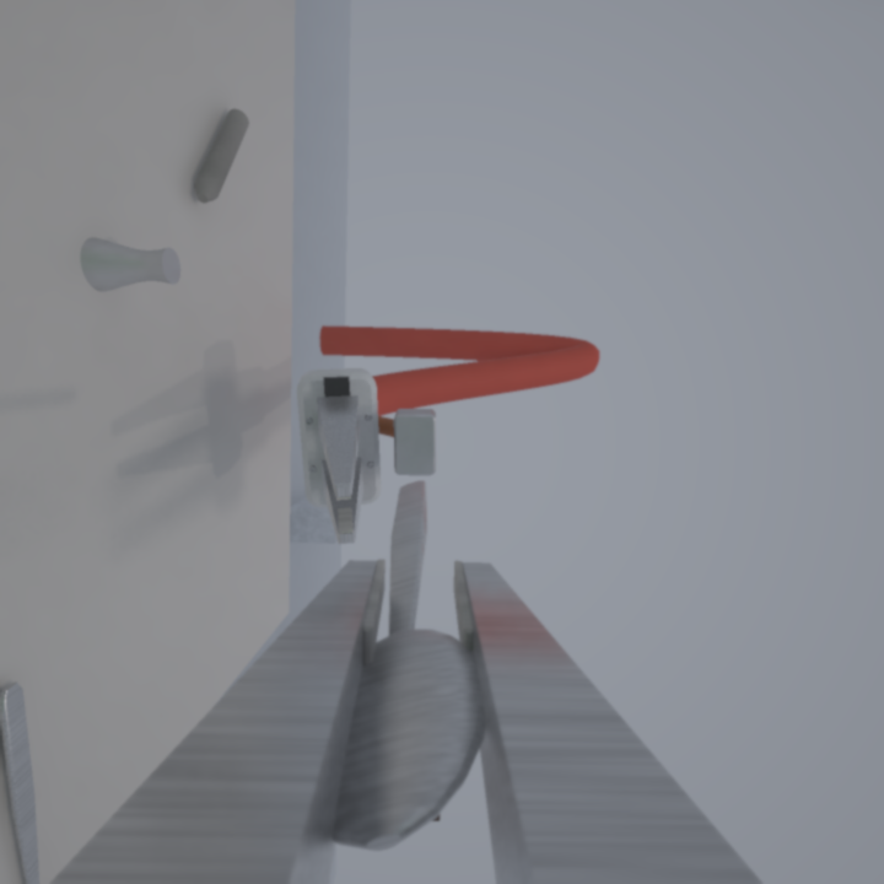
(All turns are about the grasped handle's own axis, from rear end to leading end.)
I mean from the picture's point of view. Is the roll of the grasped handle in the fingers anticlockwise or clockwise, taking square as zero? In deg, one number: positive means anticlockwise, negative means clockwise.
+19
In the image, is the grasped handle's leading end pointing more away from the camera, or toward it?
away
